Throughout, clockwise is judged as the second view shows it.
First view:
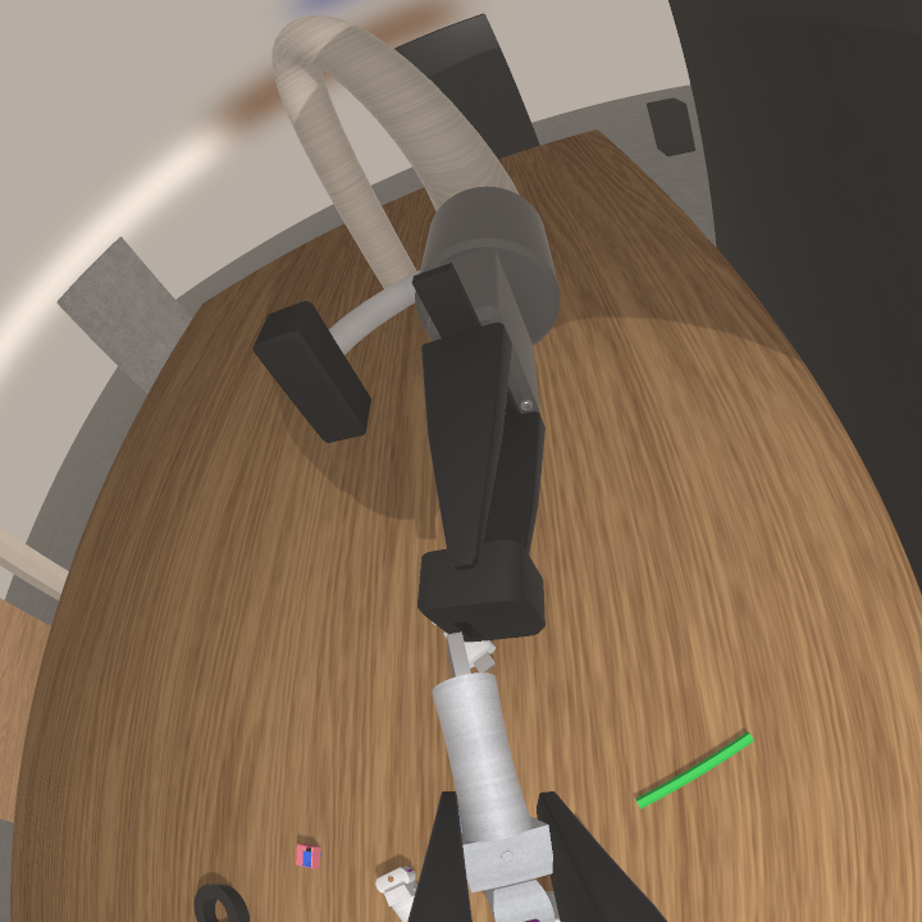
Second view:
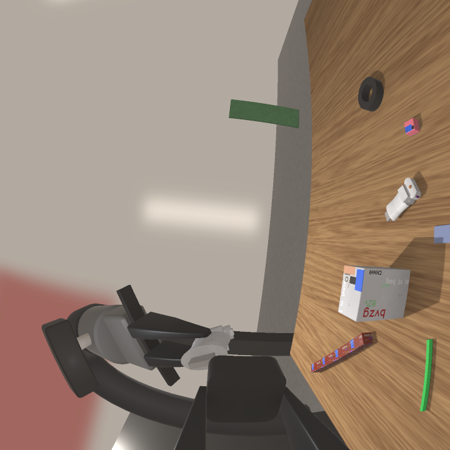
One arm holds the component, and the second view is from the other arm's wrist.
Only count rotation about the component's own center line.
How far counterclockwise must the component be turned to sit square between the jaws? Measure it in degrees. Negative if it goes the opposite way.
4
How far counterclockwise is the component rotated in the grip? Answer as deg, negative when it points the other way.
-4
